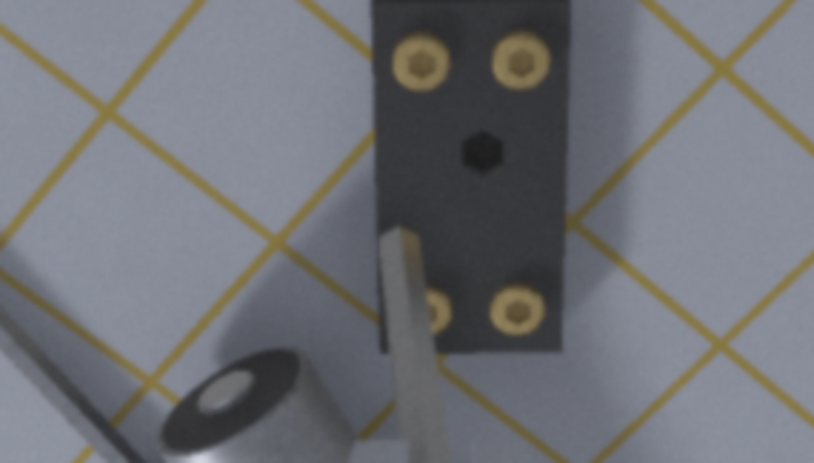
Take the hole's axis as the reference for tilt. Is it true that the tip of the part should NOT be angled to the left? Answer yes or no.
yes

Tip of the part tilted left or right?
Left

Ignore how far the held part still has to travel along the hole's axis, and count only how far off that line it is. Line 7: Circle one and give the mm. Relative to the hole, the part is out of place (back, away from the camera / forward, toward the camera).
Forward, toward the camera, 3.7 mm

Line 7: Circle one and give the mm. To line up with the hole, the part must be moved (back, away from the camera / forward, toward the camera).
Back, away from the camera, 3.7 mm

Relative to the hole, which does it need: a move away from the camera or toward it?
away

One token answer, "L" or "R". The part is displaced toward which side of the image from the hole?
L

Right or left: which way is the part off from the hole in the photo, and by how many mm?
Left, 8.0 mm
